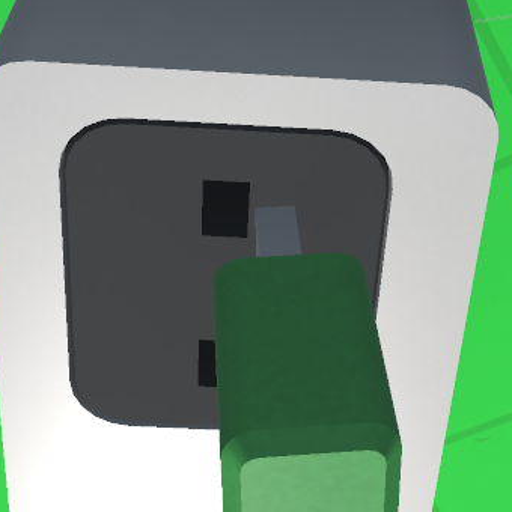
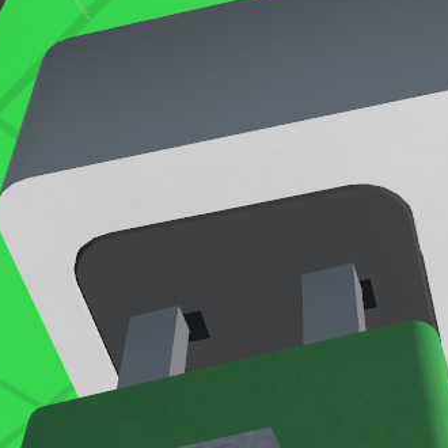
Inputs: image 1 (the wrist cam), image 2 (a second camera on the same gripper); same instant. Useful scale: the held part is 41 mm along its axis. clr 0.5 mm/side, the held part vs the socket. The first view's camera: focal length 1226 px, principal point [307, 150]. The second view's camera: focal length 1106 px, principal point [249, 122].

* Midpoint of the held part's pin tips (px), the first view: [276, 311]
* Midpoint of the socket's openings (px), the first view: [222, 290]
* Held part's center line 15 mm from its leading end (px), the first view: [287, 411]
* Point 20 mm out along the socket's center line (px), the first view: [210, 422]
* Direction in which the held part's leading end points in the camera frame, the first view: [-0.09, -0.54, 0.84]
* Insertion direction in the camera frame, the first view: [0.00, -0.54, 0.84]
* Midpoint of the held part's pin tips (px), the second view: [244, 300]
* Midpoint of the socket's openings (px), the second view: [261, 314]
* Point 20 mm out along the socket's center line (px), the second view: [262, 436]
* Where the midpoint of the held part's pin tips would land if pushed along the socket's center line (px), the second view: [244, 280]
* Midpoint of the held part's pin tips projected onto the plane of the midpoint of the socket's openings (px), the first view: [277, 288]
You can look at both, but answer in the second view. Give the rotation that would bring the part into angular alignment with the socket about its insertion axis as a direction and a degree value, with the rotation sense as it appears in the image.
clockwise 4 deg
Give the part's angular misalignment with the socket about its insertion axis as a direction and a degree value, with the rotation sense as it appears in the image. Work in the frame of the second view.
anticlockwise 4 deg
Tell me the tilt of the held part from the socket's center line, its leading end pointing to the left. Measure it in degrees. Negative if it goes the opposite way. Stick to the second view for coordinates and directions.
-1
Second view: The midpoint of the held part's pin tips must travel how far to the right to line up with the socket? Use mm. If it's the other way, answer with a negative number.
2.0
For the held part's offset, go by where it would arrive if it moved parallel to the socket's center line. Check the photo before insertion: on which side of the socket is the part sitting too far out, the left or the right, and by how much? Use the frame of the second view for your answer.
The left, 2.0 mm
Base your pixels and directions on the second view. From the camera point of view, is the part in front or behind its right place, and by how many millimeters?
In front, 5.7 mm
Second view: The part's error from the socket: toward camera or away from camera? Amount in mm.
Toward camera, 5.7 mm.
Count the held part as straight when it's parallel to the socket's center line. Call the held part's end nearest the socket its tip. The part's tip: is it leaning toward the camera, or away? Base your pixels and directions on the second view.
away
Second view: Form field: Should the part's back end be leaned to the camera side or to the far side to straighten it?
The back end should be leaned 5° to the far side.
